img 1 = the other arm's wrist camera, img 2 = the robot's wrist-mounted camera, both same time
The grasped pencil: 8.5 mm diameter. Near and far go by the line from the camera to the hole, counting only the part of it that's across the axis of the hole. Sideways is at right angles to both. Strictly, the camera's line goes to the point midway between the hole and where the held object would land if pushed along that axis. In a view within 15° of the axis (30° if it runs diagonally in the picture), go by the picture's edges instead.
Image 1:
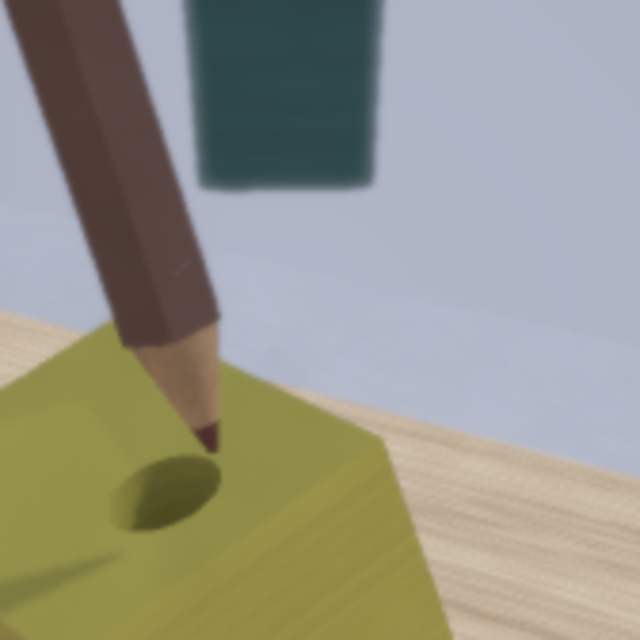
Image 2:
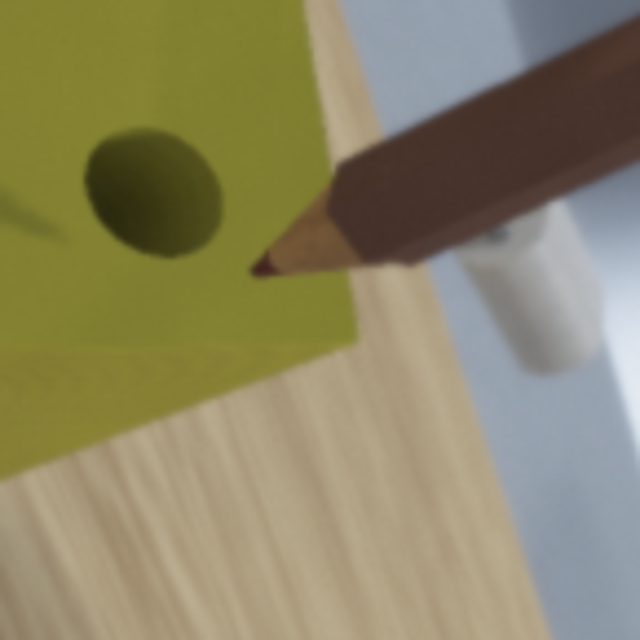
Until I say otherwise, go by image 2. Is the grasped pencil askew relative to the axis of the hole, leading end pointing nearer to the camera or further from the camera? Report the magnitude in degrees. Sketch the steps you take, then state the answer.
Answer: Leading end at (255, 272)
20 mm back along its center line: (483, 163)
If it were straight, that would be at (466, 183)
The difference has a component of 26.8 px further from the camera
At about 11.36 px/mm, that's 26.8 / 11.36 = 2.4 mm
Its tail end leans asin(2.4 / 20) = 7° that way, so its leading end points nearer to the camera
Answer: Nearer, 7 degrees
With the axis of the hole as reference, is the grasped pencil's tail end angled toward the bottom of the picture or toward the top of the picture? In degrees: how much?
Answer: Up, 2 degrees
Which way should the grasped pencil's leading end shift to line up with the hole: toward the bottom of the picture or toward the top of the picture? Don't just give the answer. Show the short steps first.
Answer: Leading end at (255, 272), hole at (156, 192)
Gap along the axis ≈ 5.4 mm
Pushed straight in, it lands at (202, 294)
Its miss has a component of 113.4 px toward the bottom of the picture
Scale that way ≈ 14.81 px/mm
Offset = 113.4 / 14.81 = 7.7 mm
Answer: Up
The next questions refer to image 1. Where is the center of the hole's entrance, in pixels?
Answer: (163, 492)
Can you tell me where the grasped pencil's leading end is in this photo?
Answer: (213, 451)
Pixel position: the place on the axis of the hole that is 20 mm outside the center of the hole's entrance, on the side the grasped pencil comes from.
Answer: (72, 280)
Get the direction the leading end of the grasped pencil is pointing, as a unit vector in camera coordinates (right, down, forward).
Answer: [0.28, 0.88, 0.39]
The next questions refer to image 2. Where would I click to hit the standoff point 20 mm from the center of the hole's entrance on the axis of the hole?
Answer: (358, 98)
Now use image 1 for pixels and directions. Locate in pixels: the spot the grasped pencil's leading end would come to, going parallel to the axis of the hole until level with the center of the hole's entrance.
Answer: (236, 508)
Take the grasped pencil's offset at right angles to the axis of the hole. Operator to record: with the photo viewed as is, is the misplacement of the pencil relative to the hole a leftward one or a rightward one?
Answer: Rightward
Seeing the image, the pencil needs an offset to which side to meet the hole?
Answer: The left
